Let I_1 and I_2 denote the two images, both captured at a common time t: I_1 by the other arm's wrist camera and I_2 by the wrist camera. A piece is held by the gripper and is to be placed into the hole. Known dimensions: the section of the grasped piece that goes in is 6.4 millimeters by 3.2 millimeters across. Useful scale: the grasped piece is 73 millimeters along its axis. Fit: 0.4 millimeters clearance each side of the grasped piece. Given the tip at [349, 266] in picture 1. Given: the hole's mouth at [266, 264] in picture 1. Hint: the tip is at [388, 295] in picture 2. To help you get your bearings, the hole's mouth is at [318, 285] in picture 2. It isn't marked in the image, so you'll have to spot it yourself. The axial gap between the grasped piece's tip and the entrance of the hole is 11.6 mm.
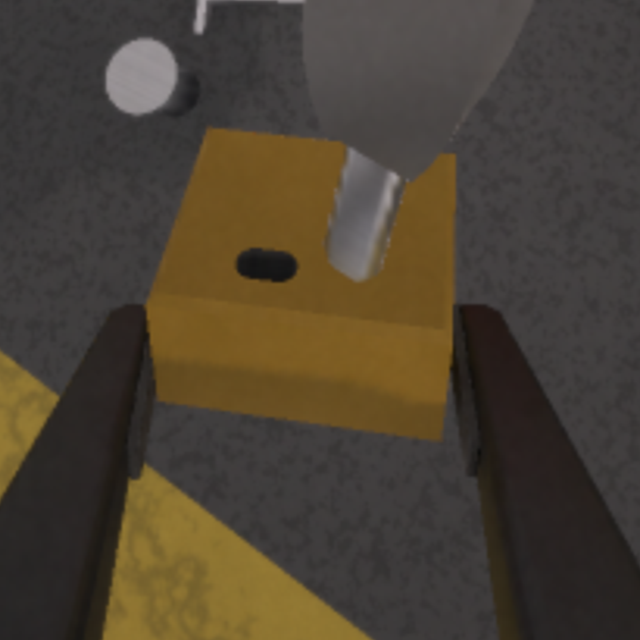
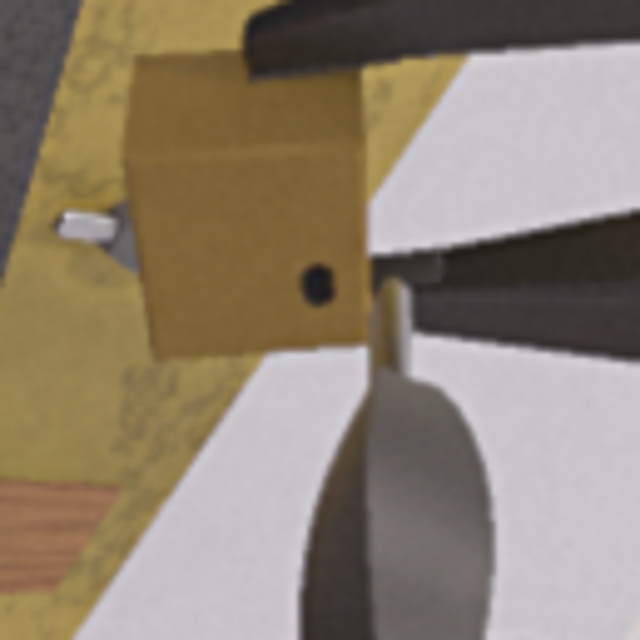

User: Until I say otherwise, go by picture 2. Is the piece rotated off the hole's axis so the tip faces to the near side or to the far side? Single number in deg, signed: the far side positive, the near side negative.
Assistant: 9
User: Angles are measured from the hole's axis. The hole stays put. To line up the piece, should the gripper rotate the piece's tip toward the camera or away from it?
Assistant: Rotate the tip 9° toward the camera.
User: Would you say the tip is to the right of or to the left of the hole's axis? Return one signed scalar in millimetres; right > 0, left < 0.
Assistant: 8
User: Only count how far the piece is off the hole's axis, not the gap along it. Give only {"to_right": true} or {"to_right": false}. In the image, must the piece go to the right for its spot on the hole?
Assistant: {"to_right": false}
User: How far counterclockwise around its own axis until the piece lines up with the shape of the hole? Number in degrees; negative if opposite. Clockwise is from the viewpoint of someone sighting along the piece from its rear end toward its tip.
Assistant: 24
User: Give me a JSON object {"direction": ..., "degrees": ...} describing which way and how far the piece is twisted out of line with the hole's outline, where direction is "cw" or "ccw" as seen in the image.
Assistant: {"direction": "cw", "degrees": 24}
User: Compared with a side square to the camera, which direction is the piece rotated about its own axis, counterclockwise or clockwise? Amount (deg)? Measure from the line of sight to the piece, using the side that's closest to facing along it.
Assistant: Can't tell exactly from this view: probably between 47° clockwise and 16° clockwise. I'd look again from closer, or from another side.
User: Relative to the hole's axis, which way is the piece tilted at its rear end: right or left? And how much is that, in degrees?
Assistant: Left, 2°
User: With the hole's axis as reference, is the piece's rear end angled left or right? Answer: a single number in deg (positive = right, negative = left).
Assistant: -2
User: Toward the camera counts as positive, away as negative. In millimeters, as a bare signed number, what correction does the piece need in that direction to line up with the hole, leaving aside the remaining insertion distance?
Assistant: -10
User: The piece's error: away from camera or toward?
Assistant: Toward the camera.
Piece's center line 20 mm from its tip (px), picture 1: [389, 114]
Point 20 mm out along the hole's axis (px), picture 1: [262, 135]
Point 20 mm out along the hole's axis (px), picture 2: [322, 426]
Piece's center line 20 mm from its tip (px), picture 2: [391, 430]
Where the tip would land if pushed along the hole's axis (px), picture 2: [382, 219]
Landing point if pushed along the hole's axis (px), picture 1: [346, 339]
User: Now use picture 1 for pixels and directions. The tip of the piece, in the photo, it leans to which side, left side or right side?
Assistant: left
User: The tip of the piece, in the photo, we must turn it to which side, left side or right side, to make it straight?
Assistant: right
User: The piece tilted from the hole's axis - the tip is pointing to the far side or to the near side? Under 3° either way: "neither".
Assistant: neither
